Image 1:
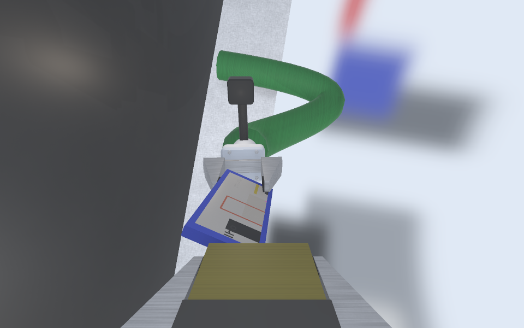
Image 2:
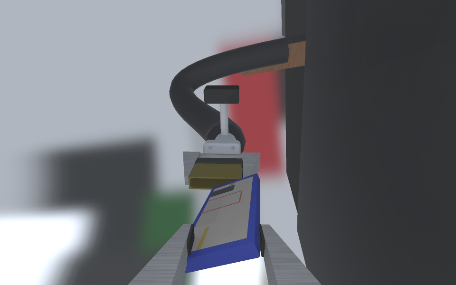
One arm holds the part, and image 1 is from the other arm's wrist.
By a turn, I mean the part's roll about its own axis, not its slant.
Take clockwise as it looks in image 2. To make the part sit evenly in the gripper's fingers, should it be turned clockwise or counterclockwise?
Clockwise
